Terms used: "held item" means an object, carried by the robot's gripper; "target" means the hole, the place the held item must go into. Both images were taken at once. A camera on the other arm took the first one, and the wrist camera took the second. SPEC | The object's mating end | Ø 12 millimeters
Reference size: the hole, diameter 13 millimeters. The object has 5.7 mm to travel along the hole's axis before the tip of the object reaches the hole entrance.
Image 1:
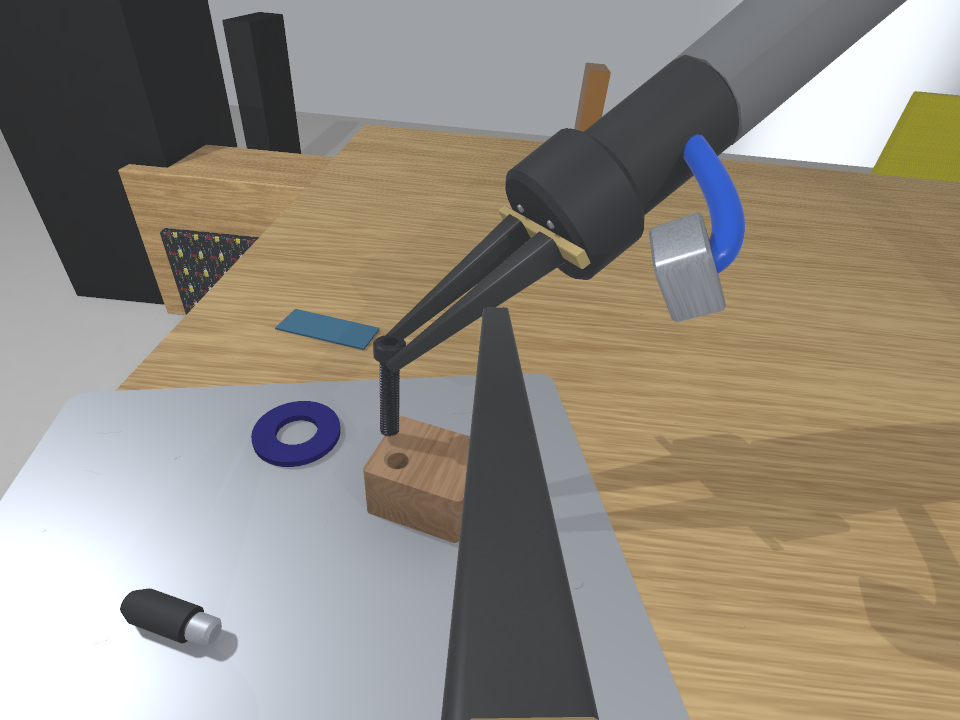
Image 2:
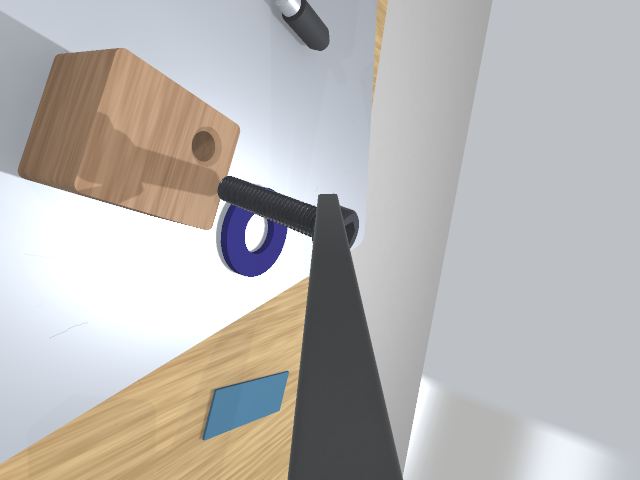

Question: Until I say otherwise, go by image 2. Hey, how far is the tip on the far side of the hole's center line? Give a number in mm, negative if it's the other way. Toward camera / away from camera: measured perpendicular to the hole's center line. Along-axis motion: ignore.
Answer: 9

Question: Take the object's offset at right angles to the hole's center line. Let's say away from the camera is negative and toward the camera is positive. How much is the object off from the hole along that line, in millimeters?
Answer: -9 mm

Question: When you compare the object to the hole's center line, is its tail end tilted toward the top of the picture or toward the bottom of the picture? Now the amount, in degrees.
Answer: Down, 8°

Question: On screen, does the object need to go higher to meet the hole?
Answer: Yes
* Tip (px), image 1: (389,431)
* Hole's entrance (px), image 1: (398,458)
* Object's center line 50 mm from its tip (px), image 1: (389,362)
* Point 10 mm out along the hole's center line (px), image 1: (397,447)
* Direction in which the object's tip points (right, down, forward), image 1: [-0.09, 0.87, 0.49]
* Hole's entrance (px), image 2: (207,146)
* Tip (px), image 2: (227,188)
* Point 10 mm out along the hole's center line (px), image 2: (223,148)
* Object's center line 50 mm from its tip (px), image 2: (317,223)
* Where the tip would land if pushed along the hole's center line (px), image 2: (218,186)
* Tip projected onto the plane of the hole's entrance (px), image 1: (389,437)
